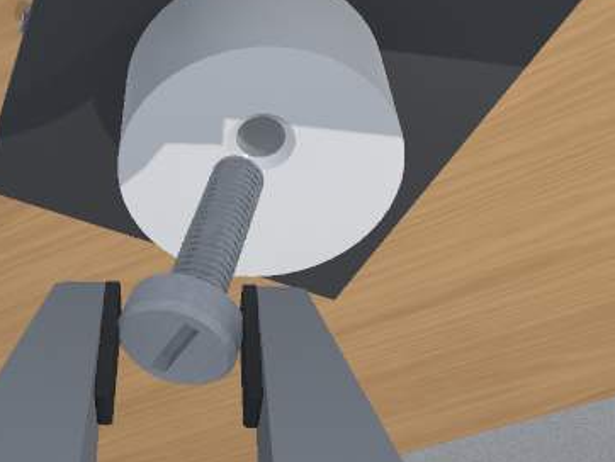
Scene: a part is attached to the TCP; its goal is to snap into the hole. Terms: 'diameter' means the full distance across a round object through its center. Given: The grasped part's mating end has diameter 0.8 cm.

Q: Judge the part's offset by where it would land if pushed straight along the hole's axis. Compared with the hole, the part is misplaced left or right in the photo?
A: Left
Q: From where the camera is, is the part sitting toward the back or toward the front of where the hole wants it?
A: front
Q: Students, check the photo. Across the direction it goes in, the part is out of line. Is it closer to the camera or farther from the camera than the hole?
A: Closer
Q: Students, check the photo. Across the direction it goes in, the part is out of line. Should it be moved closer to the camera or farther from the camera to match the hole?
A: Farther
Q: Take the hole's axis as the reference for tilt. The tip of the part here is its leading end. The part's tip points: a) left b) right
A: b
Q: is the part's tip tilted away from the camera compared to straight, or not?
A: yes
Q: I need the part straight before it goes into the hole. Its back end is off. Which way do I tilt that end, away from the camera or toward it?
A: Away from the camera.
